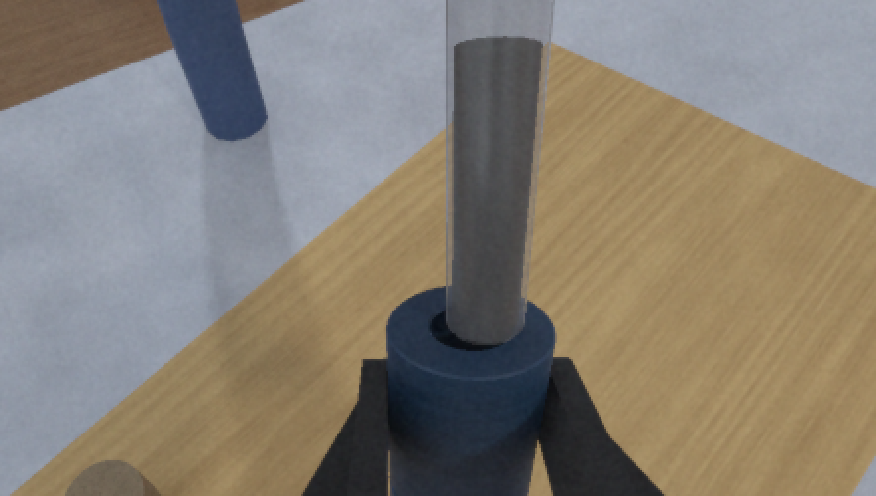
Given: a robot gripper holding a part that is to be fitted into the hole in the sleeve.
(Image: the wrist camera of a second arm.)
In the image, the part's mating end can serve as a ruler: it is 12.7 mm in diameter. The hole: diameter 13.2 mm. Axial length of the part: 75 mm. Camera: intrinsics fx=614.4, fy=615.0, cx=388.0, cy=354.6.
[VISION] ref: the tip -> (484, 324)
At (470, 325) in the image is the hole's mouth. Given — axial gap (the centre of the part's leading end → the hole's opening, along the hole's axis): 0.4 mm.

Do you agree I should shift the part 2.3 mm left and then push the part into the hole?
No. Swing the part's rear end 2.2° right, pivoting on its tip. Then make that move, and push it straight in.
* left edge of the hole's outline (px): (430, 322)
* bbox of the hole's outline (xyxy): [430, 304, 510, 349]
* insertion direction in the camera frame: [0.02, 0.80, 0.60]
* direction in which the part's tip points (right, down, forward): [0.06, 0.79, 0.61]
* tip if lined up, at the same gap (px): (470, 323)
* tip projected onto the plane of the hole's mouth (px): (484, 326)
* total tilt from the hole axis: 2.3°
